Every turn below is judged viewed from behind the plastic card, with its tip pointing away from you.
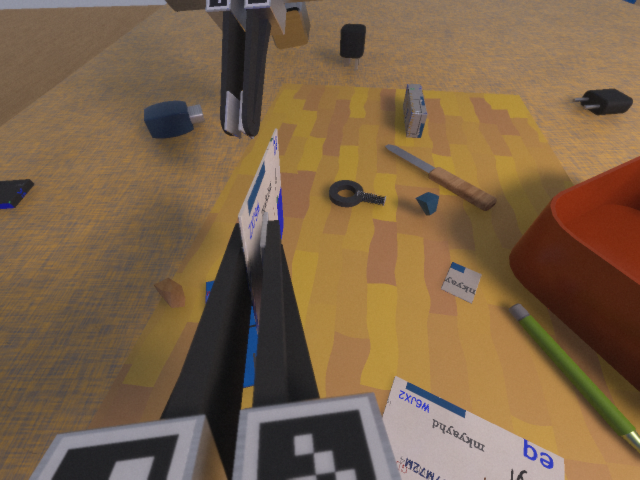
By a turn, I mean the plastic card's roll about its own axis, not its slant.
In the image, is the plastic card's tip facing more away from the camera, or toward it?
Away
